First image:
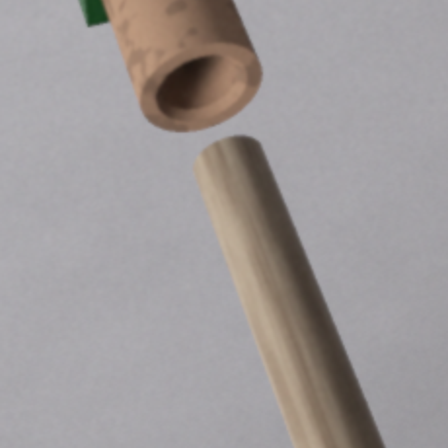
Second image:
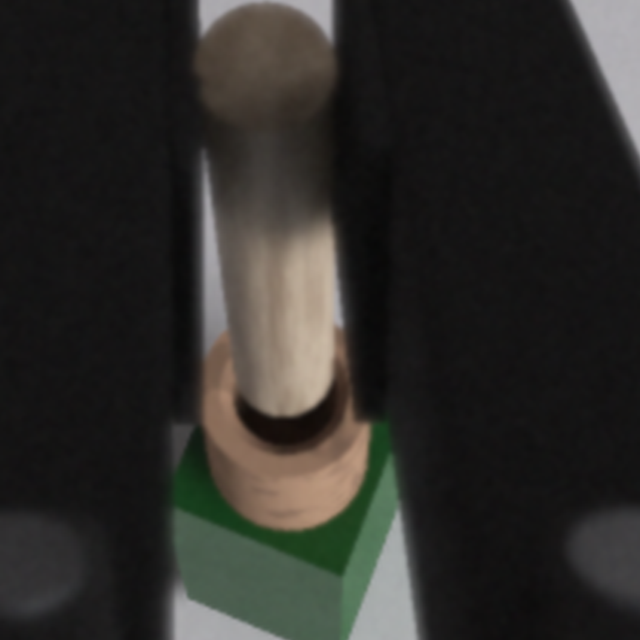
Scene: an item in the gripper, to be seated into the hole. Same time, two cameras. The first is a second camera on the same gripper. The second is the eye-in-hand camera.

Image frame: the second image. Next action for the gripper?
Shift the item 0.8 mm toward the top of the picture. Then slide it straight in.
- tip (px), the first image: [228, 160]
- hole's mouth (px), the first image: [202, 88]
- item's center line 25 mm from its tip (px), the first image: [317, 390]
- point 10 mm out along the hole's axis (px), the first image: [232, 167]
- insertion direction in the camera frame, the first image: [-0.37, -0.64, 0.67]
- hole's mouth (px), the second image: [284, 391]
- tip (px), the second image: [283, 366]
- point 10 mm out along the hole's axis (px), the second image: [282, 353]
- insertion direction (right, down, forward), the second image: [0.06, 0.46, 0.89]
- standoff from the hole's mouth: 9.7 mm
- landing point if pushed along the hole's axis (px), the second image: [284, 402]
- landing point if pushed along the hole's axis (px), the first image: [198, 84]
